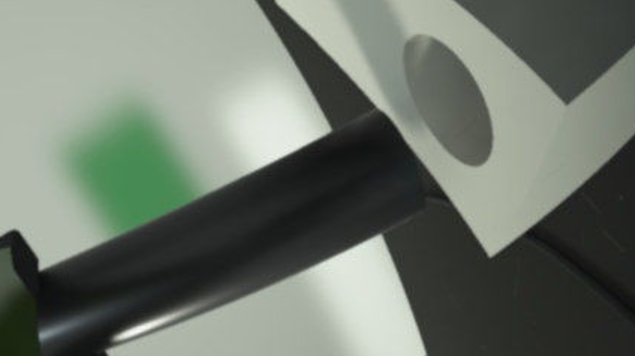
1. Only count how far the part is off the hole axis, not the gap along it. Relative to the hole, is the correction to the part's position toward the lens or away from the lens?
Toward the lens

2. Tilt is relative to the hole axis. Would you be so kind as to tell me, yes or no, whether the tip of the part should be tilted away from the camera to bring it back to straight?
Yes

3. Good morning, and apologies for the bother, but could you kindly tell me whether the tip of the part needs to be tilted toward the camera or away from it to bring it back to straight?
Away

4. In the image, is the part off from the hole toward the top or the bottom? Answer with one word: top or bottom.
bottom

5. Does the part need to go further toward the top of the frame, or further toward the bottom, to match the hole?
Further toward the top

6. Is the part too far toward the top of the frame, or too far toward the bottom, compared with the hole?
Too far toward the bottom

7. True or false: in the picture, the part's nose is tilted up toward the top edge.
False

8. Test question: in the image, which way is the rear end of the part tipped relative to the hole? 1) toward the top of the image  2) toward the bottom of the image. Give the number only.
1
